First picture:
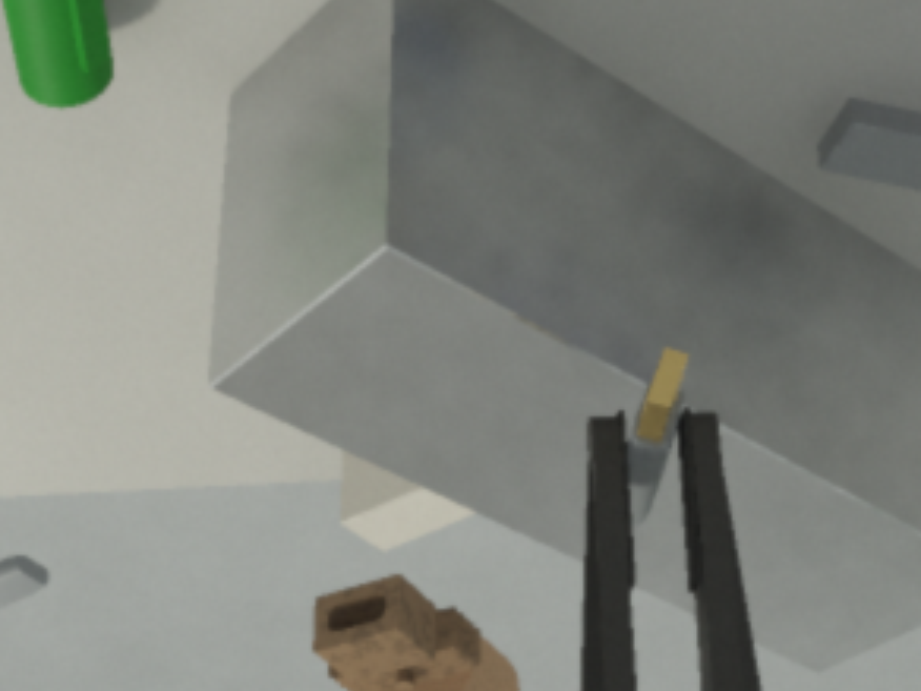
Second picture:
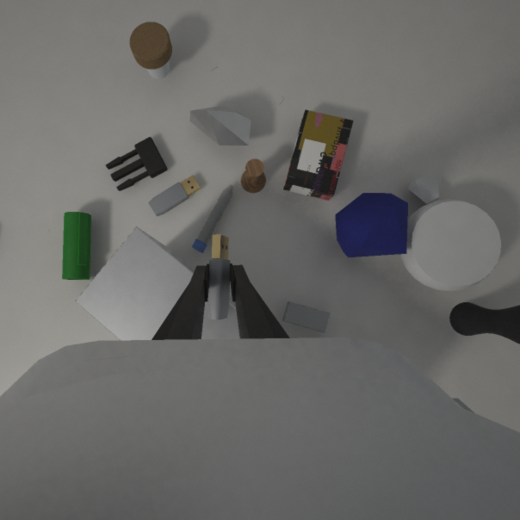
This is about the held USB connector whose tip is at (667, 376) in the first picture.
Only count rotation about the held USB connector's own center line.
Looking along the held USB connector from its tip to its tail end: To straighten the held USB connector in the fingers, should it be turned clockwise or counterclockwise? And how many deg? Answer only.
21.9° counterclockwise
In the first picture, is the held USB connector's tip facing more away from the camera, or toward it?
toward
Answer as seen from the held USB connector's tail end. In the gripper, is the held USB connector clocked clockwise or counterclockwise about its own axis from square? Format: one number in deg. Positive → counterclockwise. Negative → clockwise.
21.9
